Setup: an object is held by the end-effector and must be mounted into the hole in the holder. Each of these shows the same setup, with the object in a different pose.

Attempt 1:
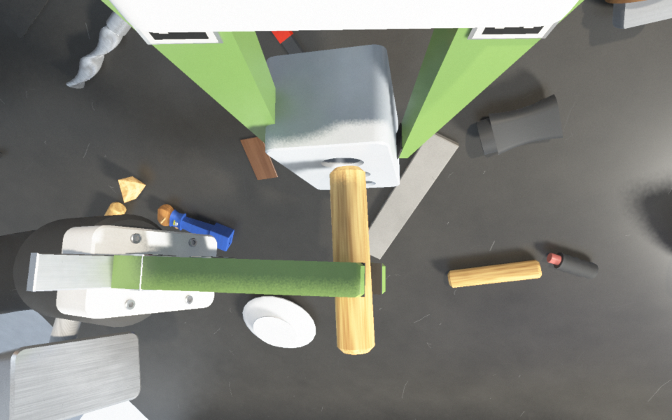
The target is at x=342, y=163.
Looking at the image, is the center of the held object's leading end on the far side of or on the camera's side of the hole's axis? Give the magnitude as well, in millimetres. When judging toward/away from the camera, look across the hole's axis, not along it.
1.1 mm to the camera's side
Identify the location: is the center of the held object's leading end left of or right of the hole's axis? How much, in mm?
1.8 mm right

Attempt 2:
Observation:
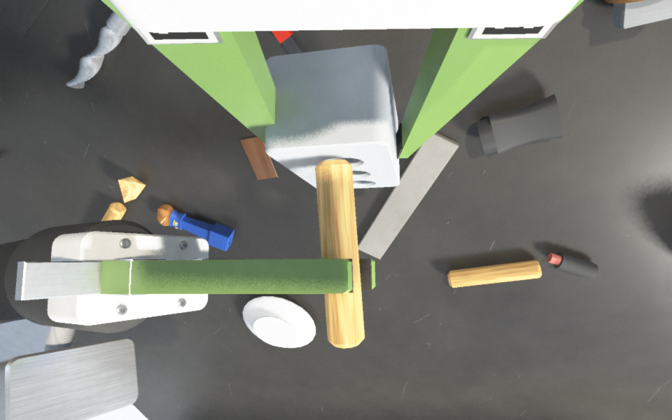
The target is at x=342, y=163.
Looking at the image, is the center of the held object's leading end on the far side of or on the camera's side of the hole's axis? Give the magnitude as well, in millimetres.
6.3 mm to the camera's side
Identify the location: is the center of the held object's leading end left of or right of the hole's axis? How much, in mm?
3.6 mm left

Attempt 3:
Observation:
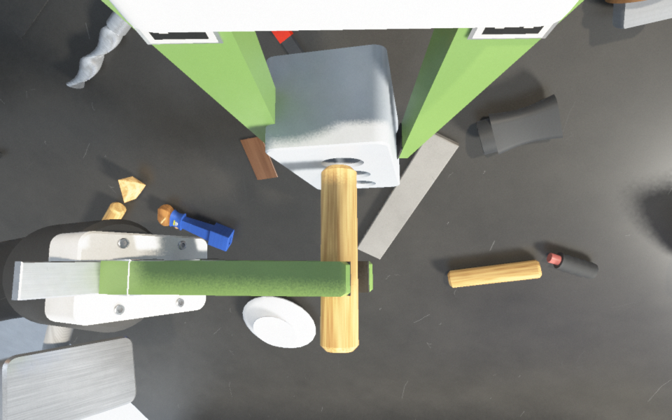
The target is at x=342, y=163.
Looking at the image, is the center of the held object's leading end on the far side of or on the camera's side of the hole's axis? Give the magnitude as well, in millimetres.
1.0 mm to the far side
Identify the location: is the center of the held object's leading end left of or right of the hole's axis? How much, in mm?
1.4 mm left

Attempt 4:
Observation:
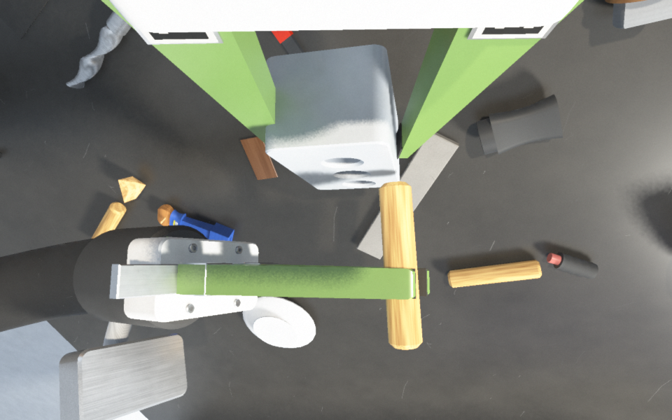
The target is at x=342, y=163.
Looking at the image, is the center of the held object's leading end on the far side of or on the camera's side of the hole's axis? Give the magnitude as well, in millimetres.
19.3 mm to the far side
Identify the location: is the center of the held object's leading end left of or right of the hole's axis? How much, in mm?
21.2 mm right

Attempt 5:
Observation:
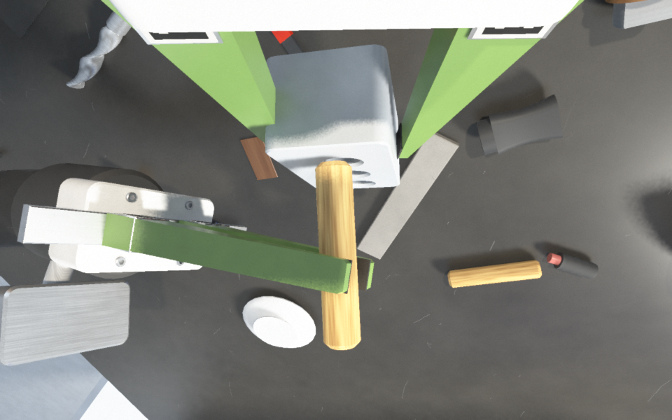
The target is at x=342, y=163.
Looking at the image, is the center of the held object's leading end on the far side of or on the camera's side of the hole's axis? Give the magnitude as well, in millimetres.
5.0 mm to the camera's side
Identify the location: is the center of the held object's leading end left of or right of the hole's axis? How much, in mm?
3.6 mm left

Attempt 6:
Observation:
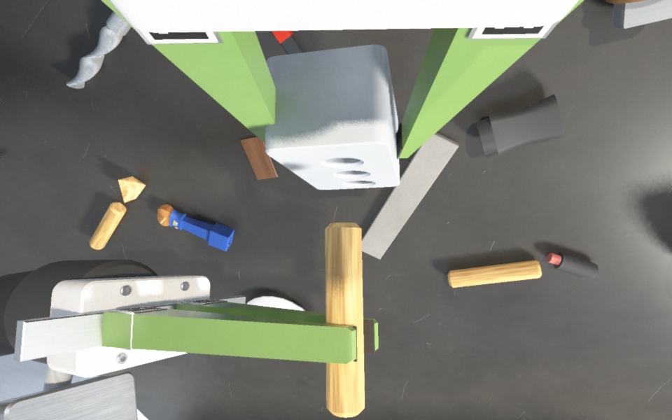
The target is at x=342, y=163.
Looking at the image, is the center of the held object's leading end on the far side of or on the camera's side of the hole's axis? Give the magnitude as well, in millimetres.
0.0 mm
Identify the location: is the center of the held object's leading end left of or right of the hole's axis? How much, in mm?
0.0 mm

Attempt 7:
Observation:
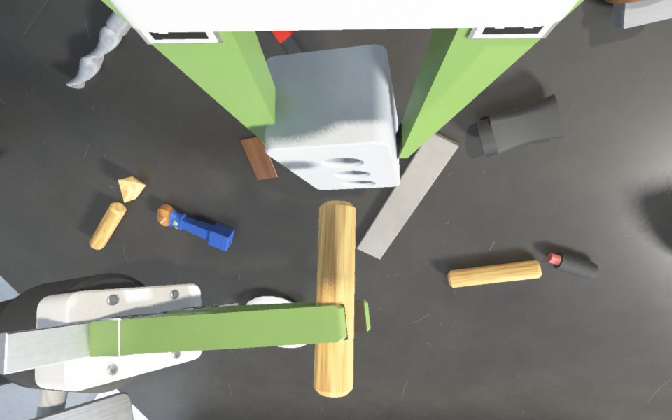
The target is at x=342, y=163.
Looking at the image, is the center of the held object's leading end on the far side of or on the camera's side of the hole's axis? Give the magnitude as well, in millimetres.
0.8 mm to the camera's side
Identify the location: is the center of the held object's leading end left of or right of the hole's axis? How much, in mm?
2.0 mm left

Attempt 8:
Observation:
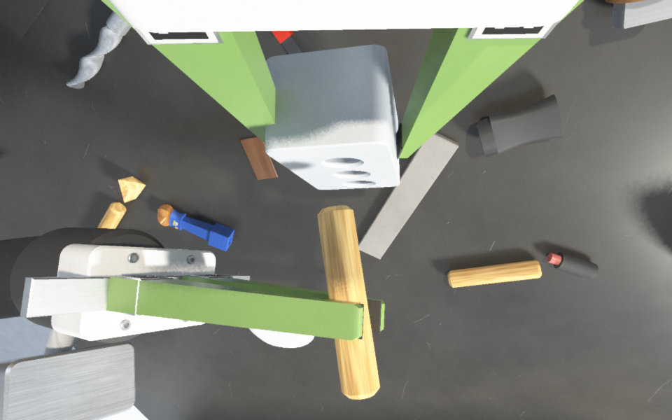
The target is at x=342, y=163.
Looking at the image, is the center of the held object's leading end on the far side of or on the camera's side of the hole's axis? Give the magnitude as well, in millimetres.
0.6 mm to the camera's side
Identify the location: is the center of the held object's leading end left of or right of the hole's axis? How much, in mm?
3.2 mm left
